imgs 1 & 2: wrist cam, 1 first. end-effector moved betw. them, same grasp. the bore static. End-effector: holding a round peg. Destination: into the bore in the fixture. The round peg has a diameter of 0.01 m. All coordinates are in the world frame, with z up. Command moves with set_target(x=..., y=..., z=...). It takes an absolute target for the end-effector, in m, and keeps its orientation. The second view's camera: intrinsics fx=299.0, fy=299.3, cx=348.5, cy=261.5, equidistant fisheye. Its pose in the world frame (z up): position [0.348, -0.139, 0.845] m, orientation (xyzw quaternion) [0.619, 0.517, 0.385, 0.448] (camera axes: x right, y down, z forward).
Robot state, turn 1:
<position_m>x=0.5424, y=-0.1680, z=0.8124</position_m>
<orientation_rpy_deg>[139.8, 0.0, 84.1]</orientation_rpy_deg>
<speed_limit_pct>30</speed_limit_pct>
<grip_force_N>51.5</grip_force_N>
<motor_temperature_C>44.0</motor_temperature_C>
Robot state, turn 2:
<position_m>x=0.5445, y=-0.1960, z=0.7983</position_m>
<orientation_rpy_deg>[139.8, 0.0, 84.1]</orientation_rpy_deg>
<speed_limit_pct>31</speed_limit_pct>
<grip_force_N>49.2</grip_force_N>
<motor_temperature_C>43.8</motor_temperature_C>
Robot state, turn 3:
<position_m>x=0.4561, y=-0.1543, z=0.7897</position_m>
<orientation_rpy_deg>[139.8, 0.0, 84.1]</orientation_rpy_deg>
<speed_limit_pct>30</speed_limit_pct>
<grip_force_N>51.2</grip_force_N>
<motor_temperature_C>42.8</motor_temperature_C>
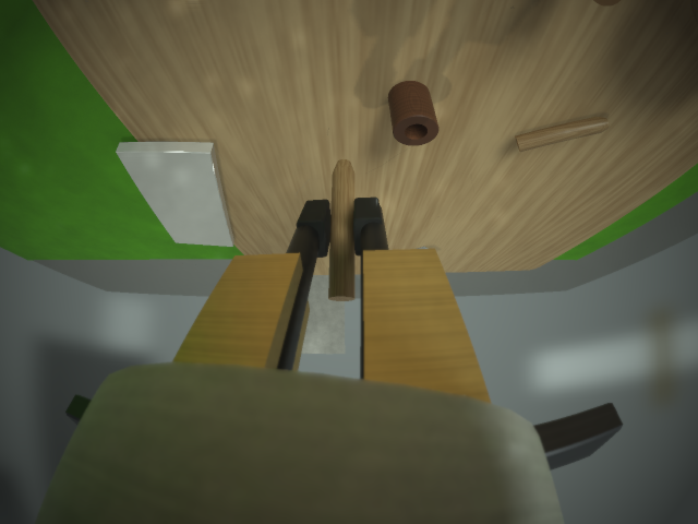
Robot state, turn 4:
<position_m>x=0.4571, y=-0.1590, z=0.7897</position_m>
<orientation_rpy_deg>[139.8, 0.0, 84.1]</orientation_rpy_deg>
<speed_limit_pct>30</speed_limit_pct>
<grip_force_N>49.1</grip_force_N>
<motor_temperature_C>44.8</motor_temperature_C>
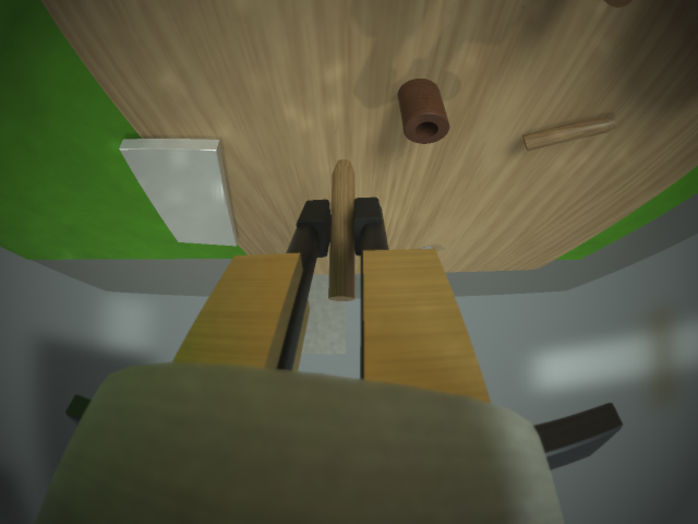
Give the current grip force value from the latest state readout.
49.1 N
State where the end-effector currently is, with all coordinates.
x=0.4571, y=-0.1590, z=0.7897
